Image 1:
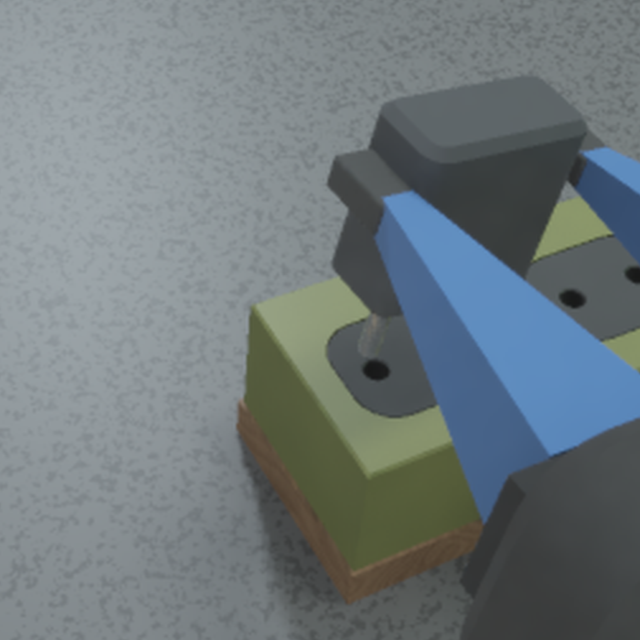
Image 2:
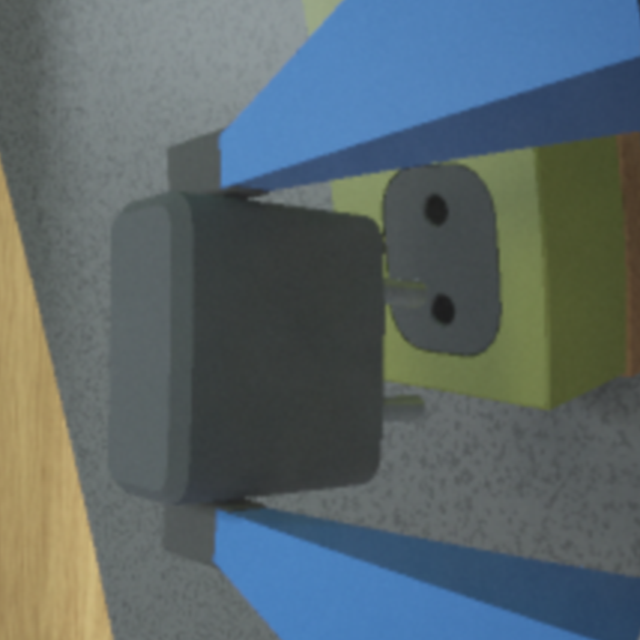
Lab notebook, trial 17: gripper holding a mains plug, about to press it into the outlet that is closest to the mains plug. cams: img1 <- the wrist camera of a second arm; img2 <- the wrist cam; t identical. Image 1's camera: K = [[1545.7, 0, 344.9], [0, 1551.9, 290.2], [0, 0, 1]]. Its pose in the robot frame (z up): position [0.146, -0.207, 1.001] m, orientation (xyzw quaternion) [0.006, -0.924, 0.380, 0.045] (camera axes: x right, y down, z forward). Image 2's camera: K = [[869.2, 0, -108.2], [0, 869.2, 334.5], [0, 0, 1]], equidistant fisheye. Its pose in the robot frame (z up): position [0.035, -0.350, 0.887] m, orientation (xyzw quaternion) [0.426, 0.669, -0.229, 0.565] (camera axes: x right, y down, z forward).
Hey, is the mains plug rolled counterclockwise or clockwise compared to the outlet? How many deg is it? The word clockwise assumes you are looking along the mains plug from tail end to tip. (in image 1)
5° counterclockwise

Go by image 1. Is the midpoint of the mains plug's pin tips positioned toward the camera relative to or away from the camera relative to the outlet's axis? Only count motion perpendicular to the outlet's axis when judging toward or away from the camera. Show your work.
Image 1: tip at [403, 341], outlet at [413, 356]
Image 2: tip at [419, 350], outlet at [439, 260]
Let g be the gap along the axis, d the offset away from image 1's camera, and s the offset to the right in image 1
s ≈ -2.6 mm
In image 1 it looks 2.6 mm out along the axis: 0.68 g + 0.73 d = 2.6
In image 2 it looks 14.0 mm across the axis (down is positive): -0.75 d - 0.67 s = 14.0
Solving: g = 21.4 mm, d = -16.3 mm
Final answer: Toward

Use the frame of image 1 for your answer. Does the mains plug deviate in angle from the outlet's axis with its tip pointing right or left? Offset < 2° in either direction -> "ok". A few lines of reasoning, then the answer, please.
Tip at [403, 341]
50 mm back along its center line: [477, 142]
If it were straight, that would be at [435, 153]
The difference has a component of 40.1 px right
At about 5.48 px/mm, that's 40.1 / 5.48 = 7.3 mm
Its tail end leans asin(7.3 / 50) = 8° that way, so its tip points left
Final answer: Left

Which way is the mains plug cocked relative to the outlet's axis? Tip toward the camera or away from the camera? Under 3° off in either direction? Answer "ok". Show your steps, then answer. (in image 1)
If it were straight, the mains plug would be seen about 43° from end-on
It's seen about 51° from end-on
Its tail end leans 51 - 43 = 8° away from the camera, so its tip points toward the camera
Final answer: Toward

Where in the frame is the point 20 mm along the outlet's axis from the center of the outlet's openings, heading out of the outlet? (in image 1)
[424, 292]

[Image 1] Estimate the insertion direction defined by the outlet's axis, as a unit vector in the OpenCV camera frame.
[-0.09, 0.70, 0.71]

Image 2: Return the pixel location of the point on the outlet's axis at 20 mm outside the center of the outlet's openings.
[373, 274]

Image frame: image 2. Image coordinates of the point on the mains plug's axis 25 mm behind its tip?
[316, 349]

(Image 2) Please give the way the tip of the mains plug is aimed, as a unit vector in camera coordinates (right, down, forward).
[0.96, 0.02, 0.27]

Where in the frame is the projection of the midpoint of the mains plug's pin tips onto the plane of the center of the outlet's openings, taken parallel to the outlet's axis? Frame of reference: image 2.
[489, 328]

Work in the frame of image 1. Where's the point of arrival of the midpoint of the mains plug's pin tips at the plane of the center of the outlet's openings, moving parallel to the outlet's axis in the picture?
[392, 409]

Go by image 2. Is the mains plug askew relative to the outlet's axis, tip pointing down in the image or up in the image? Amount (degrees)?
11° down
